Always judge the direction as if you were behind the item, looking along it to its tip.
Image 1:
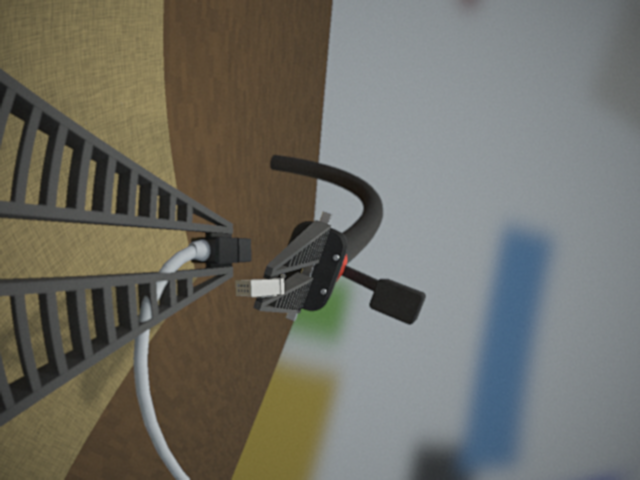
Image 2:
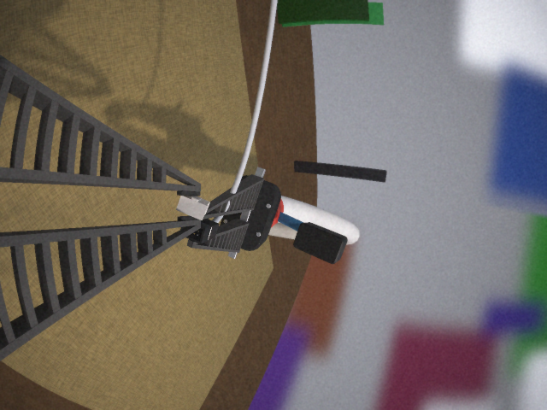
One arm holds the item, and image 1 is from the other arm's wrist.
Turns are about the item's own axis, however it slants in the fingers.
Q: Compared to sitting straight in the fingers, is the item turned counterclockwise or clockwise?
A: clockwise
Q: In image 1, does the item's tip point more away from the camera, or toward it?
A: toward
